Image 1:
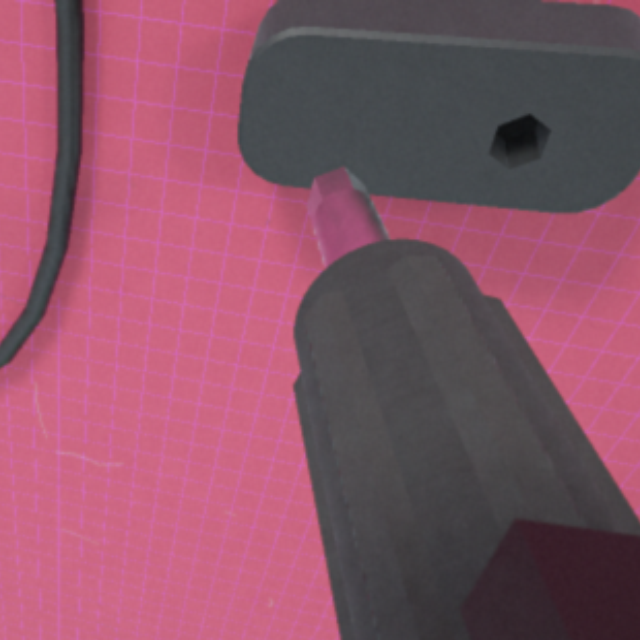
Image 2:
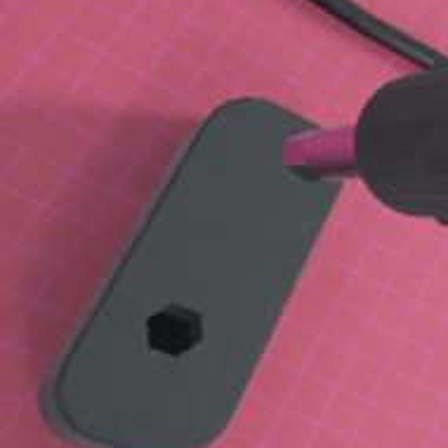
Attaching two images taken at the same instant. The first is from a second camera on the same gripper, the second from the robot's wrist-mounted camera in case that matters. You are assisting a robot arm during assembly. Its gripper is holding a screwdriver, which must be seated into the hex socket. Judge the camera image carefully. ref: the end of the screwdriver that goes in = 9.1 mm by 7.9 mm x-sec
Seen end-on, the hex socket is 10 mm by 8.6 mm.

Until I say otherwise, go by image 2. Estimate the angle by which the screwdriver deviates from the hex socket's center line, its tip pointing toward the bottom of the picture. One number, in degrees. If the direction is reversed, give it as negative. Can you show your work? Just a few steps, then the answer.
Tip at [306, 155]
30 mm back along its center line: [386, 149]
If it were straight, that would be at [372, 106]
The difference has a component of 36.3 px toward the bottom of the picture
At about 6.02 px/mm, that's 36.3 / 6.02 = 6.0 mm
Its tail end leans asin(6.0 / 30) = 12° that way, so its tip points toward the top of the picture
Final answer: -12
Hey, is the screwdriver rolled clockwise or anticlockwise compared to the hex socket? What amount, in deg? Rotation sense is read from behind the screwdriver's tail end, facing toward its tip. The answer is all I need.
Clockwise, 7 deg
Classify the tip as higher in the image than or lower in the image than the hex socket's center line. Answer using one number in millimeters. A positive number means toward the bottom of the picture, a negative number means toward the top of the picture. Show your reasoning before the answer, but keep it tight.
Tip at [306, 155], hex socket at [175, 330]
Gap along the axis ≈ 26.6 mm
Pushed straight in, it lands at [259, 190]
Its miss has a component of 150.4 px toward the top of the picture
Scale that way ≈ 5.26 px/mm
Offset = 150.4 / 5.26 = 28.6 mm
Final answer: -28.6
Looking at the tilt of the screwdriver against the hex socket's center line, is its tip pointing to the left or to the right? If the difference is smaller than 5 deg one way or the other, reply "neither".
Left
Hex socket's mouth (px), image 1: [519, 142]
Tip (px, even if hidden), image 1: [334, 194]
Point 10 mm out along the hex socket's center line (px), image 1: [524, 170]
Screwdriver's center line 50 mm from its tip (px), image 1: [397, 360]
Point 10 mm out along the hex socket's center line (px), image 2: [189, 322]
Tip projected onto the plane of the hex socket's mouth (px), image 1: [343, 117]
